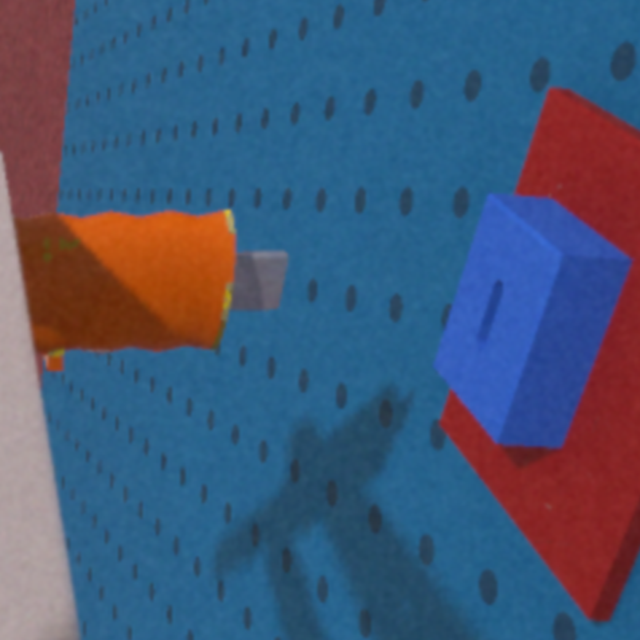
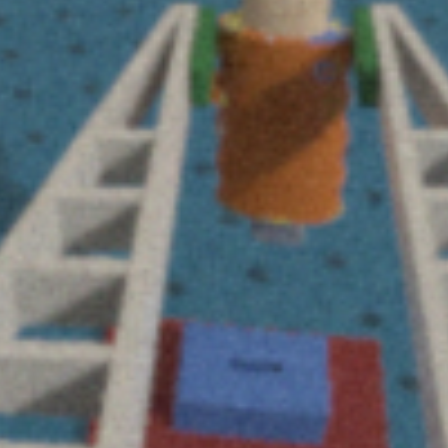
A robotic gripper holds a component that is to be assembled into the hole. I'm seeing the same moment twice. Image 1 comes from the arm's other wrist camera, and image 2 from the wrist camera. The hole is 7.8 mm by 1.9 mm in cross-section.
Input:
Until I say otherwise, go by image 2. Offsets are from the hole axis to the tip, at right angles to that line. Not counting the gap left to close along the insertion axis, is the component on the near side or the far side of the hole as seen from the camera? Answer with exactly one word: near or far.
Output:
far

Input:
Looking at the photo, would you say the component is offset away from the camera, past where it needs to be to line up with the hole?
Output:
Yes

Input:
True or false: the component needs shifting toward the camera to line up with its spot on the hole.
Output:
True

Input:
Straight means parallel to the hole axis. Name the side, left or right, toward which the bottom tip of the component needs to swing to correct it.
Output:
left

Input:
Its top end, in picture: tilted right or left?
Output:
left

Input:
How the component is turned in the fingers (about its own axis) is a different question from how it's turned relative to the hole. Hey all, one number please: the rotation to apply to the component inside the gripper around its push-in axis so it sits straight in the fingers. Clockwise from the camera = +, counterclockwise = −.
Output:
-9°

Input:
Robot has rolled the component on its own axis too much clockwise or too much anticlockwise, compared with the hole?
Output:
clockwise

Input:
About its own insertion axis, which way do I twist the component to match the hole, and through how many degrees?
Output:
Counterclockwise, through 9 degrees.
